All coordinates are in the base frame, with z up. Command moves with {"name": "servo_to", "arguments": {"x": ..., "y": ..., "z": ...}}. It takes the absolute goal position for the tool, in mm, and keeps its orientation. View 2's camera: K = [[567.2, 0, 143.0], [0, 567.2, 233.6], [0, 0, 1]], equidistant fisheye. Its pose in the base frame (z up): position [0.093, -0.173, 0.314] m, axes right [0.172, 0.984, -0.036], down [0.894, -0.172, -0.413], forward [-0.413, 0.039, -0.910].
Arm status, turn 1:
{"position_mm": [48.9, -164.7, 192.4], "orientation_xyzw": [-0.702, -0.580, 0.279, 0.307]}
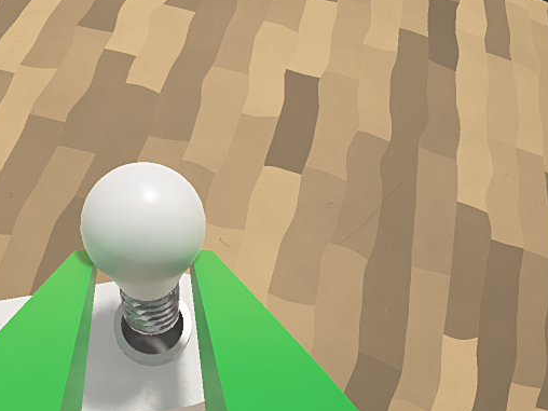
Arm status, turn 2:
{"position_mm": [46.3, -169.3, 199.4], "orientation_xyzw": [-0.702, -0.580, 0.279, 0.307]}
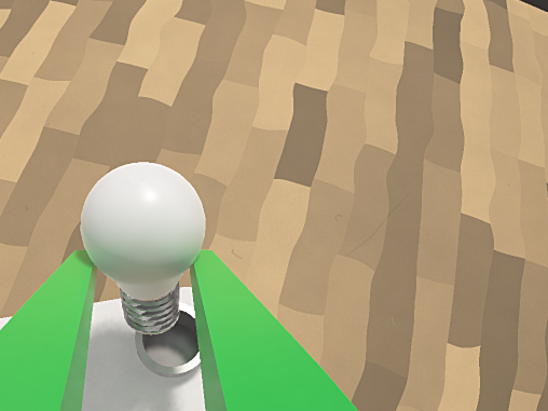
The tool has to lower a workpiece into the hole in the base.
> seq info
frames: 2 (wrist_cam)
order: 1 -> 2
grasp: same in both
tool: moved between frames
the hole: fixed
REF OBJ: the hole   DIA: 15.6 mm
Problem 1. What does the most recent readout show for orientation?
[-0.702, -0.580, 0.279, 0.307]
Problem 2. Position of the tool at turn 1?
[48.9, -164.7, 192.4]
